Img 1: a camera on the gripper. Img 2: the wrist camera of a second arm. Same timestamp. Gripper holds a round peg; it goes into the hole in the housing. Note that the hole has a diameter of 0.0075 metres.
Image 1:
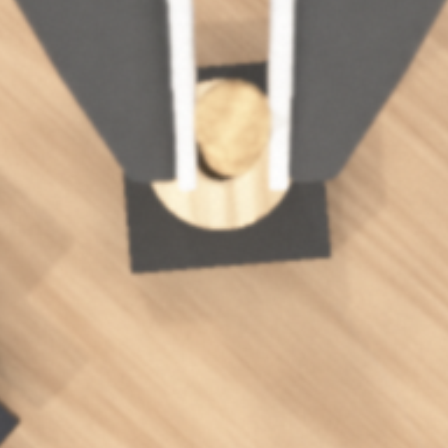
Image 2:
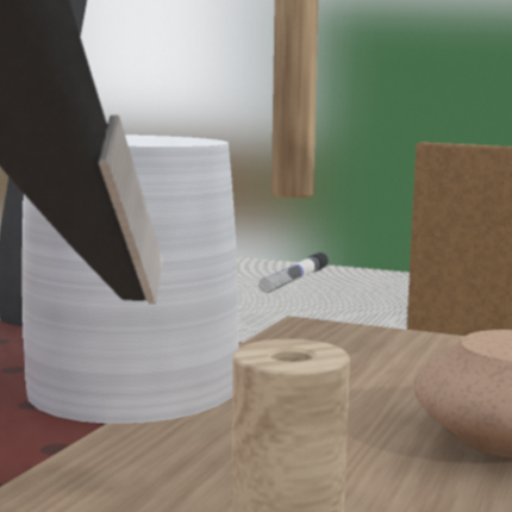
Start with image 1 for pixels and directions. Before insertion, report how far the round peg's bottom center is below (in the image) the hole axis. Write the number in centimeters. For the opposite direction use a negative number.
0.0
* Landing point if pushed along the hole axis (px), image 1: (233,155)
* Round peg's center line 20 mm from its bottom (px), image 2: (294,75)
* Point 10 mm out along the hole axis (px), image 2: (292,299)
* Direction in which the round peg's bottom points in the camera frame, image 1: [0.02, 0.03, 1.00]
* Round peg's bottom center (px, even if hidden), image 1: (232,146)
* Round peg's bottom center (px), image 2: (292,195)
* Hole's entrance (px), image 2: (291,354)
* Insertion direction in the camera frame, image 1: [0.02, 0.03, 1.00]
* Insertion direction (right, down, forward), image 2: [-0.04, 0.97, 0.22]
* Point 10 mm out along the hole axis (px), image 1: (220,151)
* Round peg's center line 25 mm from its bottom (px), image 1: (232,135)
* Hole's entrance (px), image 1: (220,154)
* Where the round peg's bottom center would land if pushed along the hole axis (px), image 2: (289,351)
